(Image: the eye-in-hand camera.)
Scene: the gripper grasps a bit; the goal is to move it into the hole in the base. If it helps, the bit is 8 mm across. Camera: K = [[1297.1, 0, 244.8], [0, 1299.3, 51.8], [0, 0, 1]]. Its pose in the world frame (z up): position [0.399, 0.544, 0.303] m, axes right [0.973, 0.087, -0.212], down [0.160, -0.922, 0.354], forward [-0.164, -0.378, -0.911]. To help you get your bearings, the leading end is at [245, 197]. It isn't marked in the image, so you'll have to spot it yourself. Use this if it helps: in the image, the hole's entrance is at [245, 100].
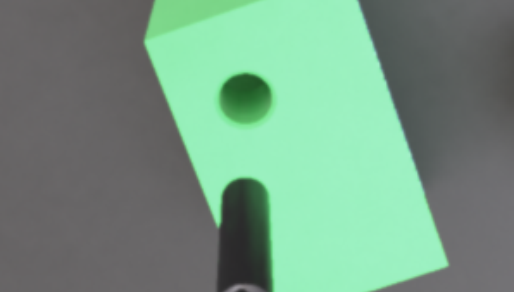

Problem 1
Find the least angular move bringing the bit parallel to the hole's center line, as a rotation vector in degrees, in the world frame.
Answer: [0, 0, 0]

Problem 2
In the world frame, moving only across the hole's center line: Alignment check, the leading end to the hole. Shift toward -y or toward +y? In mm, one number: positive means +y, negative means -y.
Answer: +1.2

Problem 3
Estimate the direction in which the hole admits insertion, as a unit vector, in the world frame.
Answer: [-0.20, -0.10, -0.97]

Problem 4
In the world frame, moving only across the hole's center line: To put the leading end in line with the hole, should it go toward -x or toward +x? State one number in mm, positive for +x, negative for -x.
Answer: -0.1

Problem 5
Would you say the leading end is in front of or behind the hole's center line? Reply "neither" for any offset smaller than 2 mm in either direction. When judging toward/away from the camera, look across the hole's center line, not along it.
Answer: neither

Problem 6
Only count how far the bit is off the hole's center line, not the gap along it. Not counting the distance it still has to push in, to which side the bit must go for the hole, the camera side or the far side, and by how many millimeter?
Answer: To the camera side, 1.2 mm.

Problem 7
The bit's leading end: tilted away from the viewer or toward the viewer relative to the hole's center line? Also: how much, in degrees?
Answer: Toward, 0.1°
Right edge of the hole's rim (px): [272, 100]
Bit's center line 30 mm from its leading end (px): [245, 283]
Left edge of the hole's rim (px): [218, 100]
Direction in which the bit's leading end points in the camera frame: [0.00, -0.29, 0.96]
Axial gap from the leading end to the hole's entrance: 45.1 mm
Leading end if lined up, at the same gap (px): [245, 190]
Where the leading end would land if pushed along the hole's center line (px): [245, 106]
